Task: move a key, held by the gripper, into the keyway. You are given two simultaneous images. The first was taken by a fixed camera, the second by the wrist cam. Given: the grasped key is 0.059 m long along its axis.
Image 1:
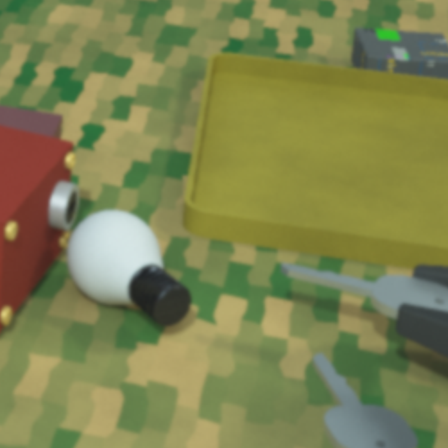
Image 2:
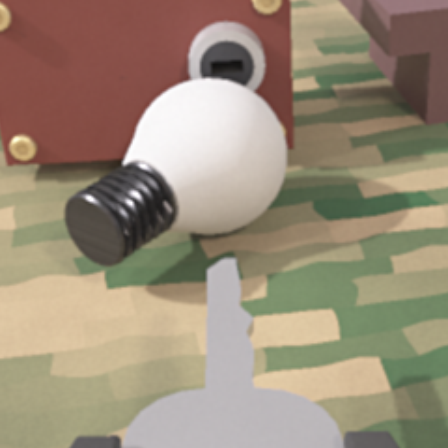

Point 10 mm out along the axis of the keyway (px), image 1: (96, 213)
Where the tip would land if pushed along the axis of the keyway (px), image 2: (225, 78)
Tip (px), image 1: (281, 267)
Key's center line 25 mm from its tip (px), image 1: (353, 284)
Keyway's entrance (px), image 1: (71, 207)
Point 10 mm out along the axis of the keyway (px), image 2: (227, 83)

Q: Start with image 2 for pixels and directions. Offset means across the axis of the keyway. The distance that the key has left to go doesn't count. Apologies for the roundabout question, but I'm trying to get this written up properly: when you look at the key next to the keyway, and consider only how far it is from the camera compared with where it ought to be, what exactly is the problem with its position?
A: It's too far from the camera
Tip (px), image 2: (229, 265)
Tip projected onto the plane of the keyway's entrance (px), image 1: (70, 214)

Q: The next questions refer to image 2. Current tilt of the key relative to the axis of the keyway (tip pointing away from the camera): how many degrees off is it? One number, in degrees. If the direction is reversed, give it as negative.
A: 0
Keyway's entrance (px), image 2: (226, 67)
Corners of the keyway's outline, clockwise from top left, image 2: (210, 61), (242, 59), (243, 72), (211, 74)
